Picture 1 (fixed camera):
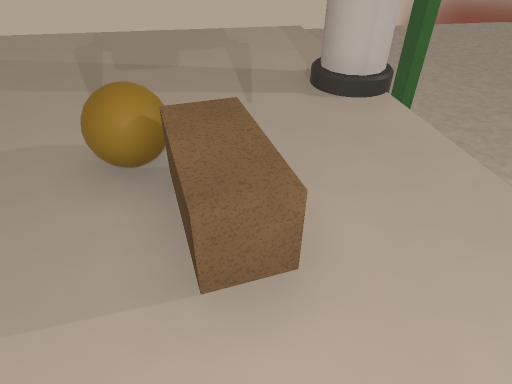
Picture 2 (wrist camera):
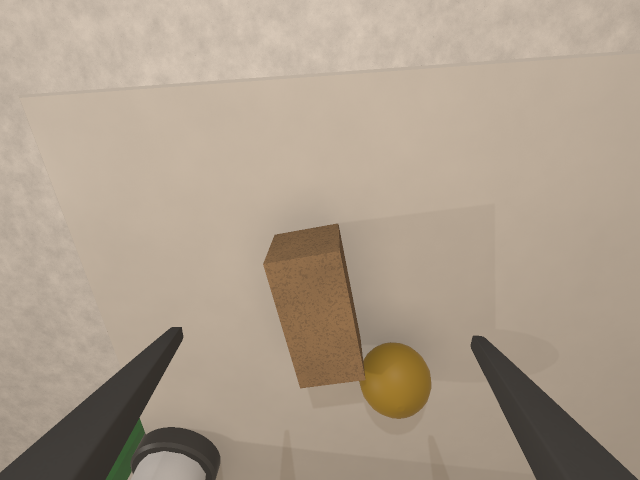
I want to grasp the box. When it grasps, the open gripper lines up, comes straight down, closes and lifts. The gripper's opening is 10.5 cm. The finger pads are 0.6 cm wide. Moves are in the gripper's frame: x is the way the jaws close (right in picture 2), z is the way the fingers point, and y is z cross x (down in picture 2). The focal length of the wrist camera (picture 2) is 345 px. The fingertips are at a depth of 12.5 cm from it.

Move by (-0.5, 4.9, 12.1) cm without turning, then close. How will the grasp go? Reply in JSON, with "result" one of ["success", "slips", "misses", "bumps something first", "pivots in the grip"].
{"result": "success"}
